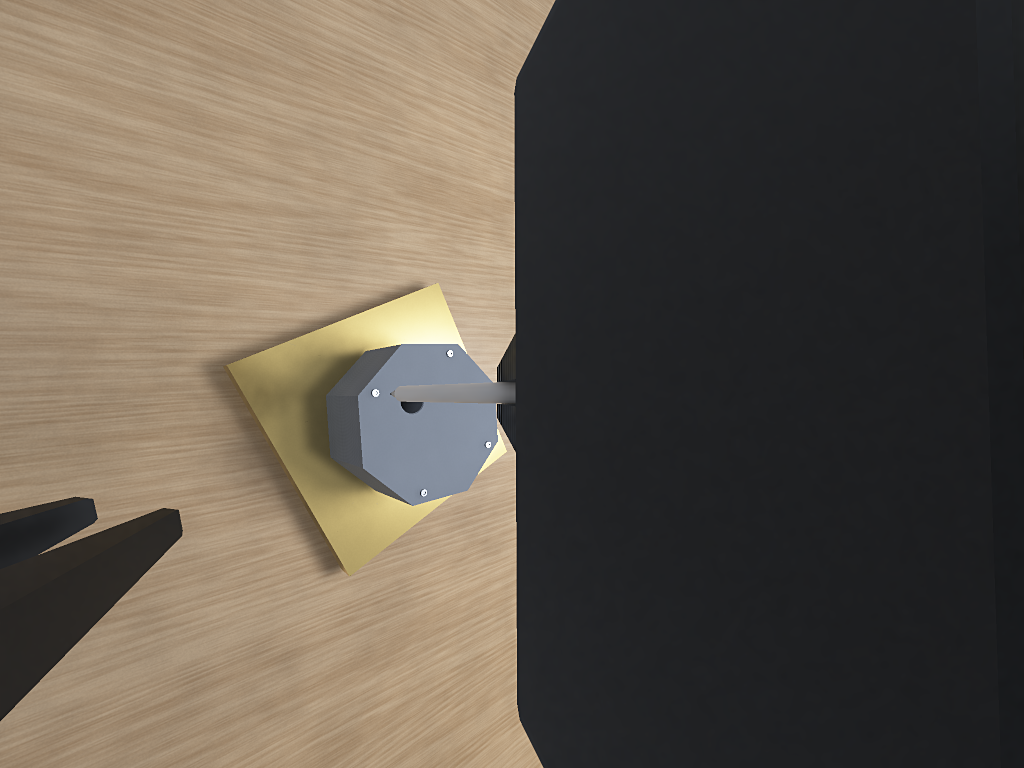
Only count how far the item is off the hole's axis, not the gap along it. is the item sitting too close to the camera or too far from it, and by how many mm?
too close to the camera, 21.9 mm
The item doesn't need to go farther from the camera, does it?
Yes, it does.
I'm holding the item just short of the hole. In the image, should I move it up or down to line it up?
down
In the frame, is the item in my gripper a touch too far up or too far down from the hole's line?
up
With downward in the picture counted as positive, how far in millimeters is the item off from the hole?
-3.5 mm
